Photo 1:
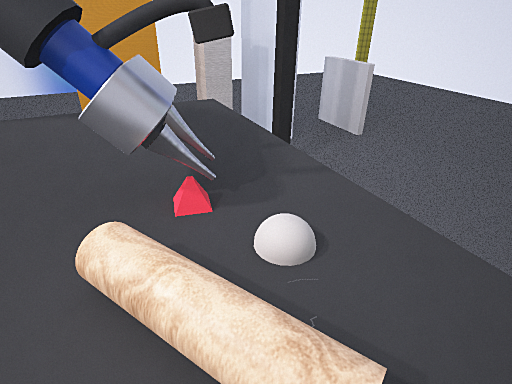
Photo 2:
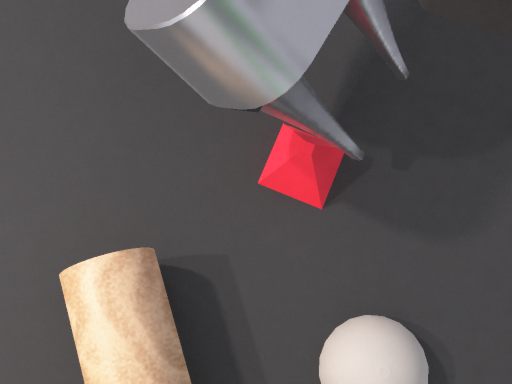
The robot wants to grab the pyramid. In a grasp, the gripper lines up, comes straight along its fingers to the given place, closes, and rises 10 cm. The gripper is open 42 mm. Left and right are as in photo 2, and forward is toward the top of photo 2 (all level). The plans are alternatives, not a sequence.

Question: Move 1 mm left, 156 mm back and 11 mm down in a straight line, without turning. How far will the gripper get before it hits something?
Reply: About 78 mm

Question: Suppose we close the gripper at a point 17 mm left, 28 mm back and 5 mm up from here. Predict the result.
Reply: The fingers miss it, and close on air.

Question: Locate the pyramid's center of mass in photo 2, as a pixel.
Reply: (303, 160)
